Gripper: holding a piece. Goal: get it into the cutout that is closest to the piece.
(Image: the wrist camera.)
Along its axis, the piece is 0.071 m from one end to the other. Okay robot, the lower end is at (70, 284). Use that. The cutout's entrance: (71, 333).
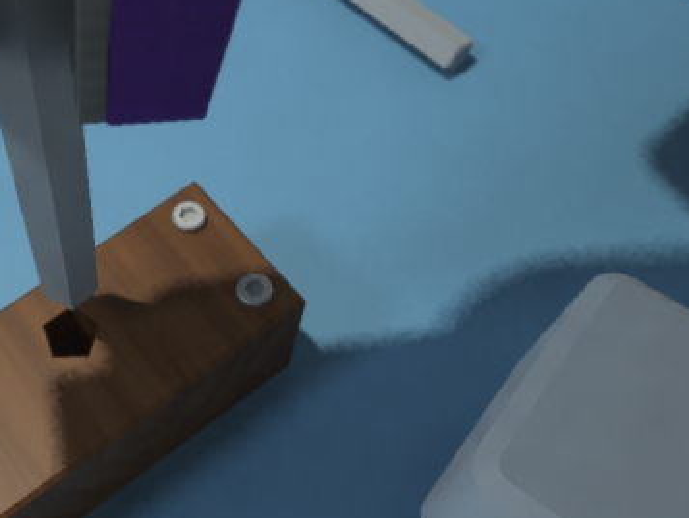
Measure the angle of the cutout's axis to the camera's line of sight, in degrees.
23
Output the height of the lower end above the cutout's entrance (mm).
9.6
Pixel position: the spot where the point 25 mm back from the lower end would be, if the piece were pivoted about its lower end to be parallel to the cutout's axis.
(45, 195)
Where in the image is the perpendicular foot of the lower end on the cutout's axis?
(63, 307)
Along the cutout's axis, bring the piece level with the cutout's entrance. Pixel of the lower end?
(77, 311)
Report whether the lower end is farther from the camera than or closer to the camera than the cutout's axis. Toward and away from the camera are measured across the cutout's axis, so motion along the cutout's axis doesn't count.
Farther
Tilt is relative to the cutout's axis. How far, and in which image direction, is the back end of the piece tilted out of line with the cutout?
2° to the right
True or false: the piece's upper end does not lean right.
false
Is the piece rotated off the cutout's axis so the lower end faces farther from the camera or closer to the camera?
Farther
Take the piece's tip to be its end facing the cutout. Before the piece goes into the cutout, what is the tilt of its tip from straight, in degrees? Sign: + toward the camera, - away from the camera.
-4°
